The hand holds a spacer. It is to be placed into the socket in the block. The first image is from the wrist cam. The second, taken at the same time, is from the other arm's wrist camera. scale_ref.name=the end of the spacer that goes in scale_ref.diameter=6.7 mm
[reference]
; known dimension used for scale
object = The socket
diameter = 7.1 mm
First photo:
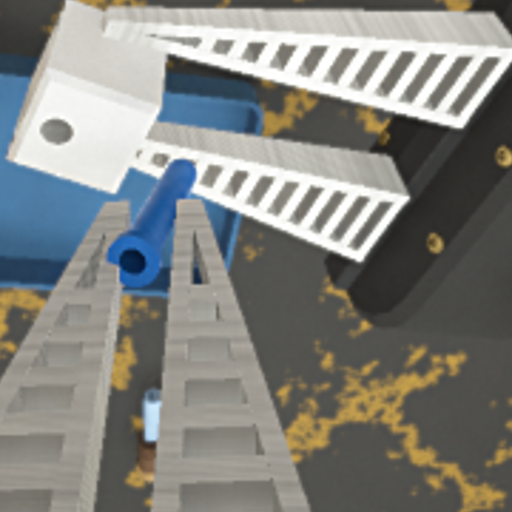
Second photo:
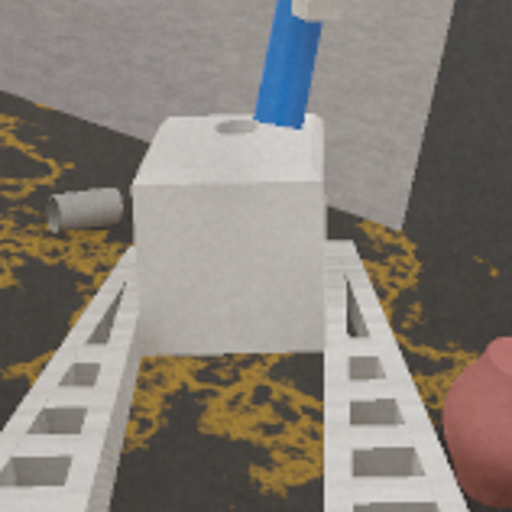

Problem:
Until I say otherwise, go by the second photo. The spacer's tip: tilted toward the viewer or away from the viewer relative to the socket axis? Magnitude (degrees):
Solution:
toward, 17°
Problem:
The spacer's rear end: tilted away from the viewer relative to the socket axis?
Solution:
yes
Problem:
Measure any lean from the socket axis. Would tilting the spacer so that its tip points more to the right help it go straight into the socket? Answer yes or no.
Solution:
yes
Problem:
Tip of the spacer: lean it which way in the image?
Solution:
Right
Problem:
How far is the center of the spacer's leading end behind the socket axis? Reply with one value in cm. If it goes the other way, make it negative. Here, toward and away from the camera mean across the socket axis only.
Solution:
-2.6
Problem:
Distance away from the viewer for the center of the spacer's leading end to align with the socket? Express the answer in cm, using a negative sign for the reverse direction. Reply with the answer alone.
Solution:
2.6
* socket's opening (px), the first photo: (56, 131)
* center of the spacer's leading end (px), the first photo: (181, 173)
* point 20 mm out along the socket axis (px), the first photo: (39, 202)
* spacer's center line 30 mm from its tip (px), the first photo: (139, 250)
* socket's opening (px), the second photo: (236, 127)
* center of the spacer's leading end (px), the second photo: (277, 124)
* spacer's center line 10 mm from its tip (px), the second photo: (292, 50)
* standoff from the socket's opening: 1.0 cm
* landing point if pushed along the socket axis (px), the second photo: (279, 192)
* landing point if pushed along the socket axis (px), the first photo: (183, 141)
